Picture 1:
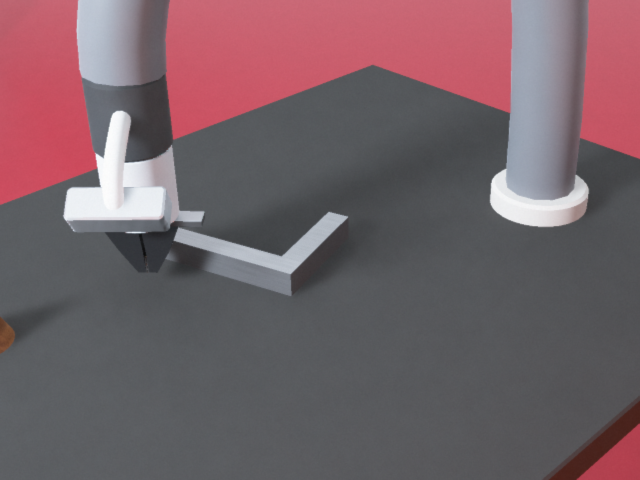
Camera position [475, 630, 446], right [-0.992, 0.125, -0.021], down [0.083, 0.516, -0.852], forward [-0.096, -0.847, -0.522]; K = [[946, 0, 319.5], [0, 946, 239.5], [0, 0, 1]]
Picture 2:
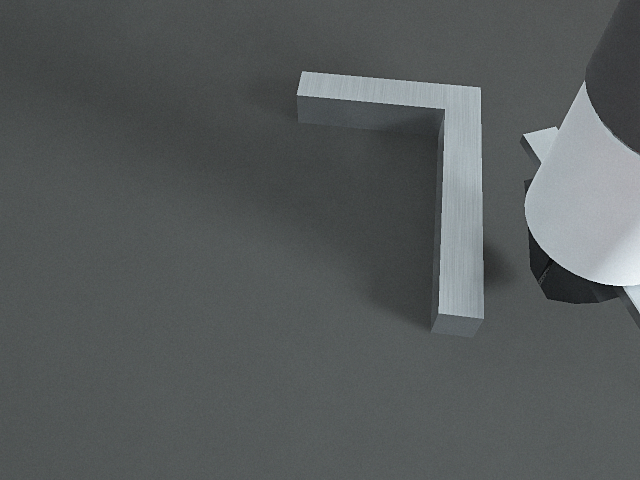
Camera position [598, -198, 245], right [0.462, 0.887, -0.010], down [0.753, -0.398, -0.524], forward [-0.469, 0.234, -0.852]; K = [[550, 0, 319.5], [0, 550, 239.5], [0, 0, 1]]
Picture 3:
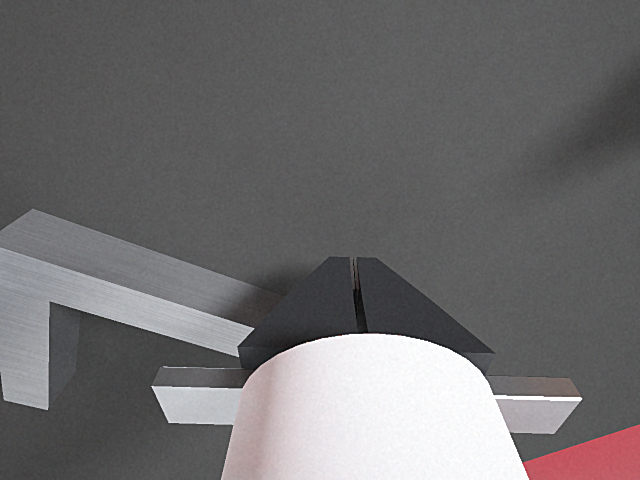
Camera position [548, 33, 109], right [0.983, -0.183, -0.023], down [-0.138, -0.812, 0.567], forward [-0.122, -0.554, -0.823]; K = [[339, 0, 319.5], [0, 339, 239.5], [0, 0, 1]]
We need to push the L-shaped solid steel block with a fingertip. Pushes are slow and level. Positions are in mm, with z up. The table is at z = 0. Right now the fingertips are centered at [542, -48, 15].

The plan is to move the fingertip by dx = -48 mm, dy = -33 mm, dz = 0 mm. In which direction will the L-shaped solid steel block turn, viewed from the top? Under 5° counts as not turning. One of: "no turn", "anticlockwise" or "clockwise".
clockwise
